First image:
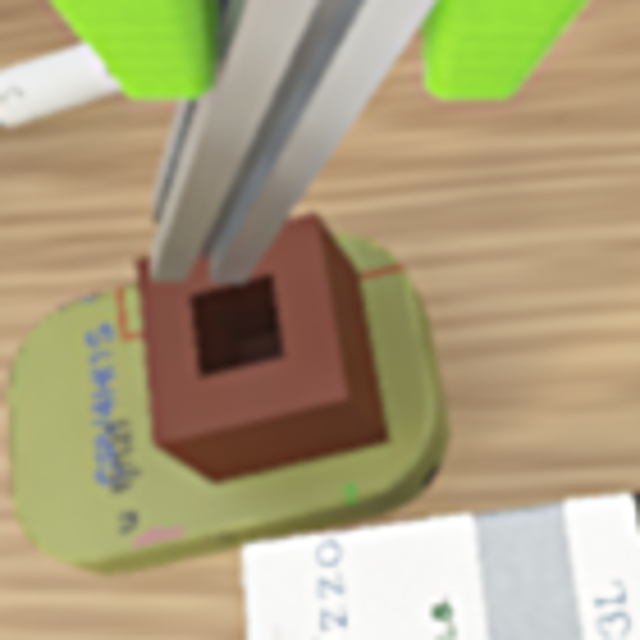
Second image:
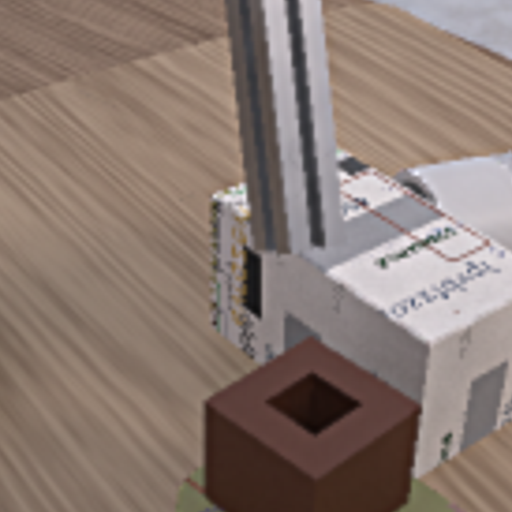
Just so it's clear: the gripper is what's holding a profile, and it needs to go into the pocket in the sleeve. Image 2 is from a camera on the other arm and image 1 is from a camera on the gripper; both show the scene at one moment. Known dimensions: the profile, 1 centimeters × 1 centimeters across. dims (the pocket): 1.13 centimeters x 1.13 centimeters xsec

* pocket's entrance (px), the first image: (236, 325)
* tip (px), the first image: (198, 236)
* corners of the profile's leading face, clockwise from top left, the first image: (153, 190), (245, 194), (243, 284), (150, 281)
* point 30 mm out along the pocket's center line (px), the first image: (145, 237)
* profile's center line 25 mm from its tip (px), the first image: (225, 175)
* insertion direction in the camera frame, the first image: [0.27, 0.46, 0.85]
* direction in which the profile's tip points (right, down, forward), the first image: [-0.18, 0.32, 0.93]
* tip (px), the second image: (299, 247)
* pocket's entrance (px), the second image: (313, 403)
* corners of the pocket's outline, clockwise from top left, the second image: (263, 401), (312, 371), (363, 404), (314, 436)
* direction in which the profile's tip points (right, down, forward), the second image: [0.11, 0.94, 0.32]
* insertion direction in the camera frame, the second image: [-0.01, 0.70, 0.72]
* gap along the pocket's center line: 27.4 mm
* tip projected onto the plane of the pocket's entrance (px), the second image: (292, 387)
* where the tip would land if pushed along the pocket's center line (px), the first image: (274, 317)
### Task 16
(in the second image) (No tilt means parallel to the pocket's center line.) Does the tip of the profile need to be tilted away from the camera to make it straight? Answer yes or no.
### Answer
yes
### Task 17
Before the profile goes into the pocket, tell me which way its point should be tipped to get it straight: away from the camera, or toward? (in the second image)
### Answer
Away
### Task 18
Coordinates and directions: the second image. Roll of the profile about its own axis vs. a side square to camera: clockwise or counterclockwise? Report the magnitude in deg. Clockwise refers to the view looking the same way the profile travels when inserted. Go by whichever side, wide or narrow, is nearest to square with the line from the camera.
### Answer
35° counterclockwise
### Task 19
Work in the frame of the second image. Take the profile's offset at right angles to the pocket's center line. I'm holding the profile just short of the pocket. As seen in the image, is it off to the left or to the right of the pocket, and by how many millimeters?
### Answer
To the left, 3.6 mm
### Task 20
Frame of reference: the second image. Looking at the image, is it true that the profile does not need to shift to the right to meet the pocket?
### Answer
No
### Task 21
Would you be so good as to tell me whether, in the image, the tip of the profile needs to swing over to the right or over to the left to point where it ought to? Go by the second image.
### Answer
It needs to swing 9° over to the left.
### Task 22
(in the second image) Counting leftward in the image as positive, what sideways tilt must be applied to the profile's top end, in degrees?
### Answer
-9°
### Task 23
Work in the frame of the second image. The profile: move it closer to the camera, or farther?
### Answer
Closer
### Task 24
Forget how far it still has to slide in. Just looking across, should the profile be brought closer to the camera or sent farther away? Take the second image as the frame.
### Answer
closer
